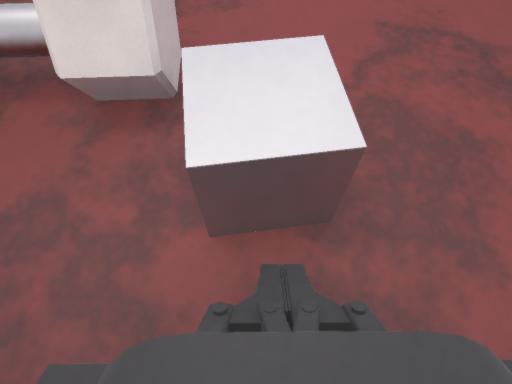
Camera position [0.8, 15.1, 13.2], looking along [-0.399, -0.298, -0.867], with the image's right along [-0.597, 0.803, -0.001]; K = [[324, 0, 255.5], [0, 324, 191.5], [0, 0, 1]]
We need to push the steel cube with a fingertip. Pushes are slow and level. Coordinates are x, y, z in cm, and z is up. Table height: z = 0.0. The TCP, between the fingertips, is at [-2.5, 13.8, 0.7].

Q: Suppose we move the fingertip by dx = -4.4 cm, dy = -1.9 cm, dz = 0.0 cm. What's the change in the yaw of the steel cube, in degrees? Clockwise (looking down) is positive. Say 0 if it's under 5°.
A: -24
